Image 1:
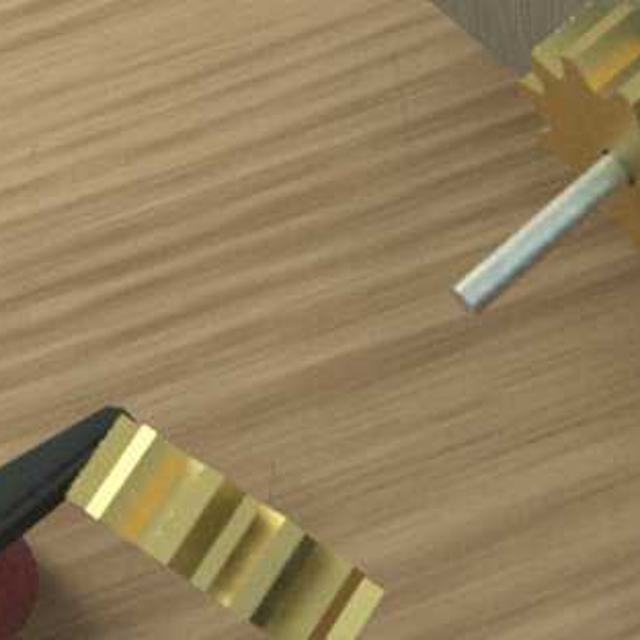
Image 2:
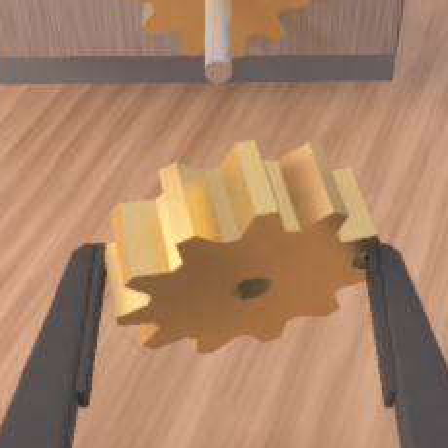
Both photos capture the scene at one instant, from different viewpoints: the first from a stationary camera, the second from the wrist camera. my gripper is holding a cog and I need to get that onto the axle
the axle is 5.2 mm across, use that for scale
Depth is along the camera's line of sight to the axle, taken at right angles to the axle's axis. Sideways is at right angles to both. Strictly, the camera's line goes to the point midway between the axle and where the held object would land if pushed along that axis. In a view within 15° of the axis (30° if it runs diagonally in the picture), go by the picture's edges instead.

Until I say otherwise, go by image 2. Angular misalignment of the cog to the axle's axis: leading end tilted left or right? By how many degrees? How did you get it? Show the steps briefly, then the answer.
Leading end at x=232, y=220
10 mm back along its center line: x=248, y=277
If it were straight, that would be at x=233, y=272
The difference has a component of 15.3 px right
At about 6.77 px/mm, that's 15.3 / 6.77 = 2.3 mm
Its back end leans asin(2.3 / 10) = 13° that way, so its leading end points left
So: Left, 13°
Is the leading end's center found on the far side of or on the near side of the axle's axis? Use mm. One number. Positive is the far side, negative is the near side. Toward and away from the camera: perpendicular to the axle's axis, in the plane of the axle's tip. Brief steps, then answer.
Image 2: leading end at x=232, y=220, axle at x=217, y=72
Image 1: leading end at x=252, y=503, axle at x=462, y=303
Let g be the gap along the axis, d the offset away from image 2's camera, and s the offset to the right in image 2
s ≈ 2.3 mm
In image 2 it looks 23.1 mm out along the axis: 0.63 g + 0.78 d - 0.01 s = 23.1
In image 1 it looks 36.5 mm out along the axis: 0.97 g + 0.23 d - 0.1 s = 36.5
Solving: g = 38.1 mm, d = -1.2 mm
So: -1.2
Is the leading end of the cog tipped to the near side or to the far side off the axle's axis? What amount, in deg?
Near side, 10°
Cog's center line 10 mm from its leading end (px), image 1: x=207, y=572
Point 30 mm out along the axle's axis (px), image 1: x=292, y=451
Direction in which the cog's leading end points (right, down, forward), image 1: [0.54, -0.79, 0.29]
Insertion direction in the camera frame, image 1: [0.73, -0.59, 0.34]
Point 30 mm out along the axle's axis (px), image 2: x=217, y=187
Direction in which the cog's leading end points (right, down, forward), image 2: [-0.24, -0.74, 0.63]
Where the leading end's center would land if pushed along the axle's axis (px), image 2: x=230, y=66
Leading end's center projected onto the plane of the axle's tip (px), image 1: x=473, y=310
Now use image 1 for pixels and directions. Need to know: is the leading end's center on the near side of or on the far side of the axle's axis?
Near side
